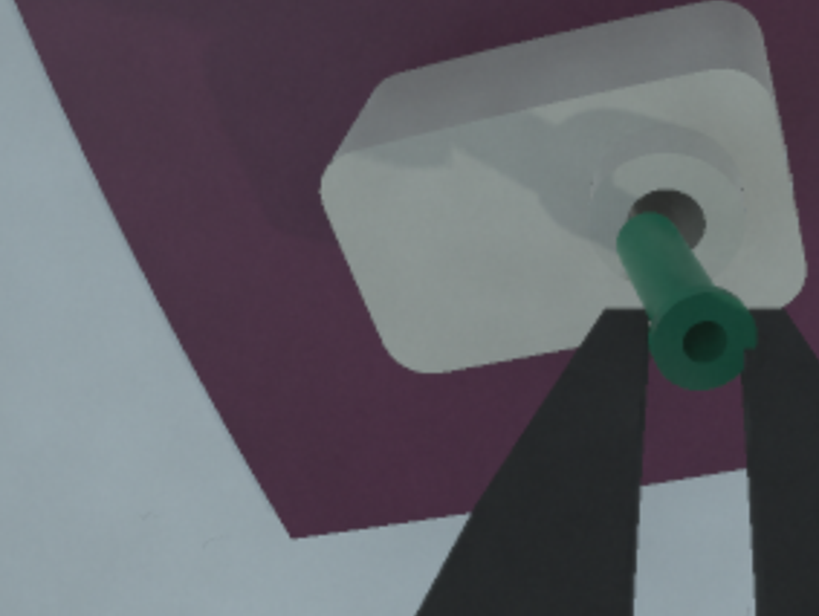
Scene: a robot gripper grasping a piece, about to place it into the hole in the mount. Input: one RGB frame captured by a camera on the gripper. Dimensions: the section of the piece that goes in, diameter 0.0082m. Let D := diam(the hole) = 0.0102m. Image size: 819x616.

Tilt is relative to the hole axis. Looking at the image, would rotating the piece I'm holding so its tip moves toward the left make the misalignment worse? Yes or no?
Yes
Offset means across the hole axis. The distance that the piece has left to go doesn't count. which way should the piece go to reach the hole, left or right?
right
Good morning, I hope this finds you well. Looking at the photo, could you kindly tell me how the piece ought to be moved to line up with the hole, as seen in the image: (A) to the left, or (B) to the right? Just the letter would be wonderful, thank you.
B
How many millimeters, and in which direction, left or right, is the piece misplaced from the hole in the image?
2.2 mm, left
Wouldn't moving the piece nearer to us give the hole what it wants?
Yes
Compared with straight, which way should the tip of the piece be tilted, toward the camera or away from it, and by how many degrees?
Toward the camera, 11°
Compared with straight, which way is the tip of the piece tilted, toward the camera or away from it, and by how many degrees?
Away from the camera, 11°
